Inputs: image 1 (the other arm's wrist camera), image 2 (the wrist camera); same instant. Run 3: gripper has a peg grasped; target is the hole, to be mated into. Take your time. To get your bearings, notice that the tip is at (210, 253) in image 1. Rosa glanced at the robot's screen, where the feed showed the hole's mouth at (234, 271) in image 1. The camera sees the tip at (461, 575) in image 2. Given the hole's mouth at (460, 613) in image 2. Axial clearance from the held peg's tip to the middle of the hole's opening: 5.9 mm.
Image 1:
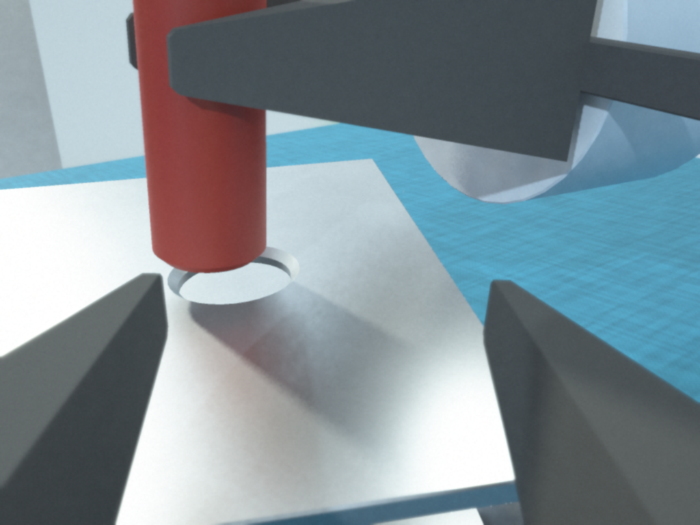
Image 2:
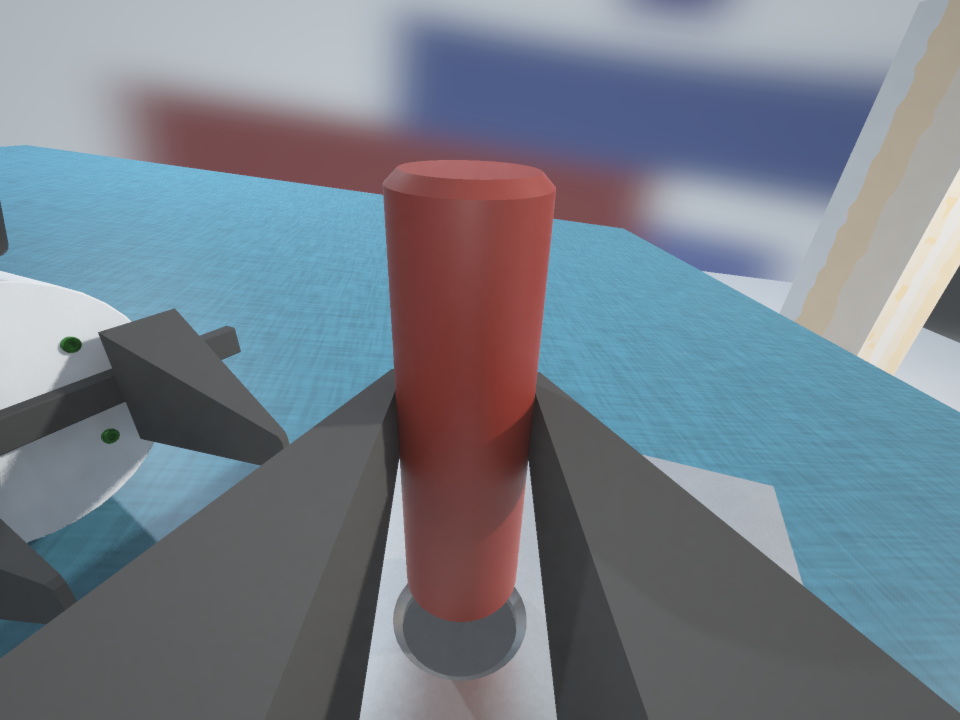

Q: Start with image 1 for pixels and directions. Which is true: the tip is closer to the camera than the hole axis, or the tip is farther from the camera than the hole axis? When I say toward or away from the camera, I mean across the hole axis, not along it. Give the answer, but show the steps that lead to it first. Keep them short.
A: Image 1: tip at (210, 253), hole at (234, 271)
Image 2: tip at (461, 575), hole at (460, 613)
Let g be the gap along the axis, d the offset away from image 1's camera, and s the offset to the right in image 1
s ≈ -4.5 mm
In image 1 it looks 4.6 mm out along the axis: 0.9 g + 0.44 d + 0.01 s = 4.6
In image 2 it looks -0.2 mm across the axis (right is positive): 0.96 d - 0.29 s = -0.2
Solving: g = 5.9 mm, d = -1.6 mm
So: closer
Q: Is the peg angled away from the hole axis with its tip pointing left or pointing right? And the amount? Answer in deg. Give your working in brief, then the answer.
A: Tip at (210, 253)
30 mm back along its center line: (204, 113)
If it were straight, that would be at (191, 114)
The difference has a component of 13.7 px right
At about 5.2 px/mm, that's 13.7 / 5.2 = 2.6 mm
Its rear end leans asin(2.6 / 30) = 5° that way, so its tip points left
So: left, 5°
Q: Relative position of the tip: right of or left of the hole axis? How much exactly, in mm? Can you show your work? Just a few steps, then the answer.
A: Tip at (210, 253), hole at (234, 271)
Gap along the axis ≈ 5.9 mm
Pushed straight in, it lands at (213, 277)
Its miss has a component of 20.8 px left
Scale that way ≈ 4.62 px/mm
Offset = 20.8 / 4.62 = 4.5 mm
So: left, 4.5 mm
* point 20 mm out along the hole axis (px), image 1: (223, 186)
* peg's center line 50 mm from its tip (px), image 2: (465, 384)
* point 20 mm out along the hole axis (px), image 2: (464, 543)
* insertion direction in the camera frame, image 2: [-0.06, 0.91, 0.40]
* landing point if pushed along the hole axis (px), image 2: (460, 594)
